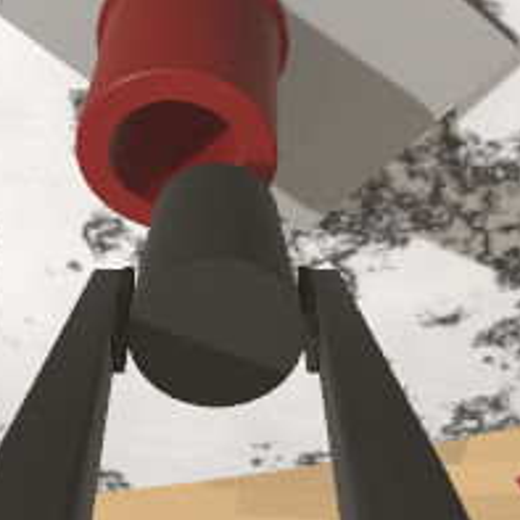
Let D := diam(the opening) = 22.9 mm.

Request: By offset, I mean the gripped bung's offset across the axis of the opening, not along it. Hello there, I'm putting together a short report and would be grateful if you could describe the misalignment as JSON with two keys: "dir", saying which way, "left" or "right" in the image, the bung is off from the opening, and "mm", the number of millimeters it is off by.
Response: {"dir": "right", "mm": 7.9}
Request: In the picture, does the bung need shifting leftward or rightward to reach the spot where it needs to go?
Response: It needs shifting leftward.
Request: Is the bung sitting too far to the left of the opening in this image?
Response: No
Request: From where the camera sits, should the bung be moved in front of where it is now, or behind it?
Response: in front
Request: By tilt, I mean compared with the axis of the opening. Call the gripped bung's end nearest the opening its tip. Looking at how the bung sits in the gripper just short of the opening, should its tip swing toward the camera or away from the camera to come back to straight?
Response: Its tip should swing 14.9° toward the camera.
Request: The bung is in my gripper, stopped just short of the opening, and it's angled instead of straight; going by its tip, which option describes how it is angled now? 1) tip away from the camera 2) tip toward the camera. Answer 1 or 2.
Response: 1
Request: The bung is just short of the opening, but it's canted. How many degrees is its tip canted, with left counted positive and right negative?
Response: +1.5°
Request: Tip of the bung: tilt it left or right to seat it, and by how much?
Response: Right by 1.5°
